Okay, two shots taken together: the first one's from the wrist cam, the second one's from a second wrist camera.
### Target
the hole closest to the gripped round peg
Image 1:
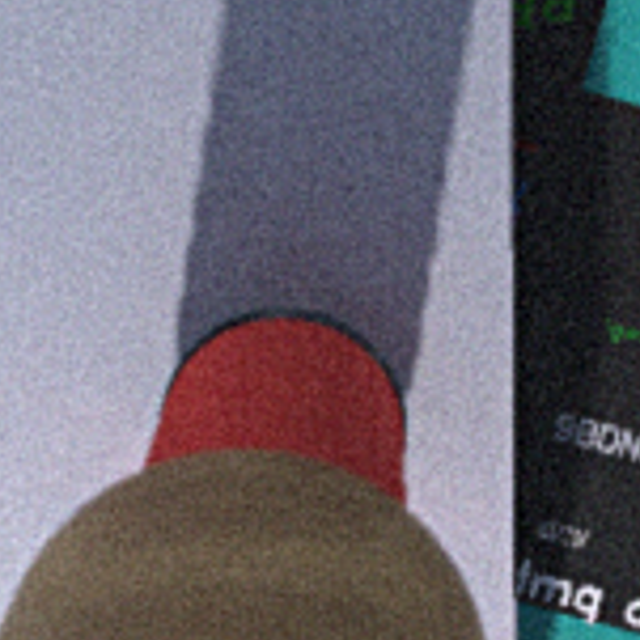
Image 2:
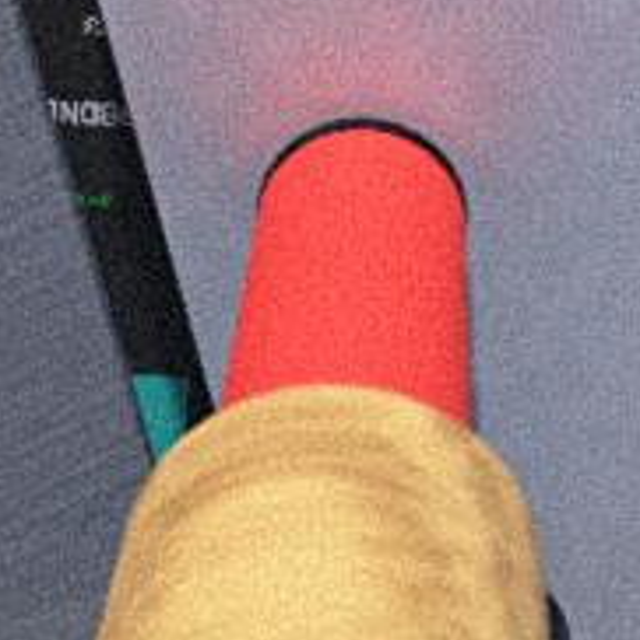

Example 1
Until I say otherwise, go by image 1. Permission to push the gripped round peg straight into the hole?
Yes. It's lined up and straight, so guide it straight in.
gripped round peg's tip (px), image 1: (281, 439)
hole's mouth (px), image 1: (283, 430)
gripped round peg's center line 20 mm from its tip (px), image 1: (270, 511)
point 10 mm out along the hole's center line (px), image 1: (278, 464)
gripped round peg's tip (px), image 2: (361, 229)
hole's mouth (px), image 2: (362, 217)
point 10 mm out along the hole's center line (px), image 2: (357, 262)
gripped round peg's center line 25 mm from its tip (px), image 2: (350, 355)
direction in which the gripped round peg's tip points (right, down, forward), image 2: [-0.04, -0.33, 0.94]
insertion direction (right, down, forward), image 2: [-0.03, -0.33, 0.94]
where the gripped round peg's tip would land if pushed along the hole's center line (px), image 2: (362, 217)
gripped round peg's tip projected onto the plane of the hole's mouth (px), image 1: (283, 431)
